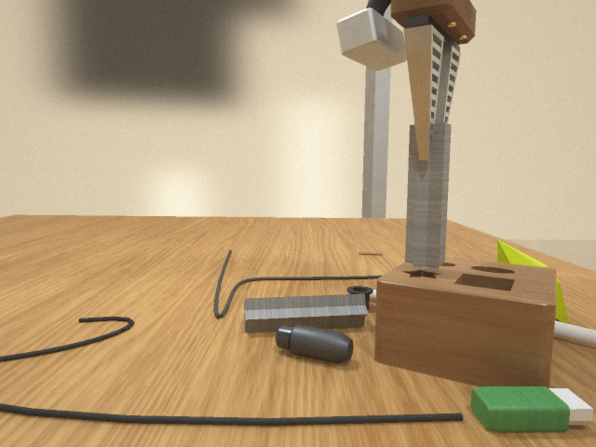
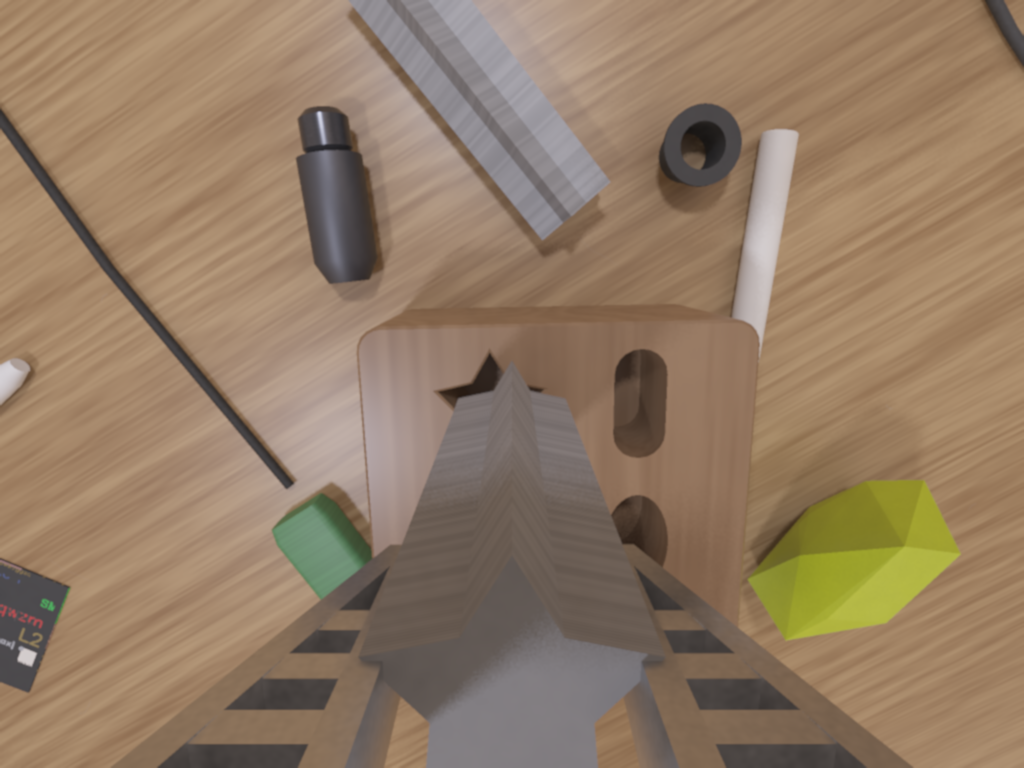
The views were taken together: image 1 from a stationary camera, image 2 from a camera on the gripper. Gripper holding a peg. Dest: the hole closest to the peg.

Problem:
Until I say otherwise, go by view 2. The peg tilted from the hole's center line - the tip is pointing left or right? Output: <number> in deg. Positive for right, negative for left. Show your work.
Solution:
Tip at (511, 415)
50 mm back along its center line: (511, 490)
If it were straight, that would be at (517, 490)
The difference has a component of 5.2 px left
At about 5.65 px/mm, that's 5.2 / 5.65 = 0.9 mm
Its rear end leans asin(0.9 / 50) = 1° that way, so its tip points right
Answer: 1
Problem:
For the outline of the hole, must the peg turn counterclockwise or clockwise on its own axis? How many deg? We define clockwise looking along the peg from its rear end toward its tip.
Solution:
Counterclockwise, 1 degree
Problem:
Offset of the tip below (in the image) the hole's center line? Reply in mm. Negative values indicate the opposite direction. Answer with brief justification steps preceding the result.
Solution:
Tip at (511, 415), hole at (491, 407)
Gap along the axis ≈ 5.9 mm
Pushed straight in, it lands at (511, 409)
Its miss has a component of 1.7 px down in the image
Scale that way ≈ 3.54 px/mm
Offset = 1.7 / 3.54 = 0.5 mm
Answer: 0.5
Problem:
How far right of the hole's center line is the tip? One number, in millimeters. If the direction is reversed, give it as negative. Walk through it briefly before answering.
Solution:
Tip at (511, 415), hole at (491, 407)
Gap along the axis ≈ 5.9 mm
Pushed straight in, it lands at (511, 409)
Its miss has a component of 20.4 px right
Scale that way ≈ 3.66 px/mm
Offset = 20.4 / 3.66 = 5.6 mm
Answer: 5.6
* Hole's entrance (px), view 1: (421, 273)
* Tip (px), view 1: (424, 264)
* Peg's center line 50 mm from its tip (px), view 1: (427, 194)
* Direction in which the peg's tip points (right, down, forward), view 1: [0.00, 0.99, 0.14]
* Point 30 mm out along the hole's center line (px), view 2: (488, 442)
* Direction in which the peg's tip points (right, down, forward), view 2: [0.00, -0.21, 0.98]
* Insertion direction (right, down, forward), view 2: [-0.02, -0.21, 0.98]
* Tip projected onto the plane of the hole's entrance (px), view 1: (424, 272)
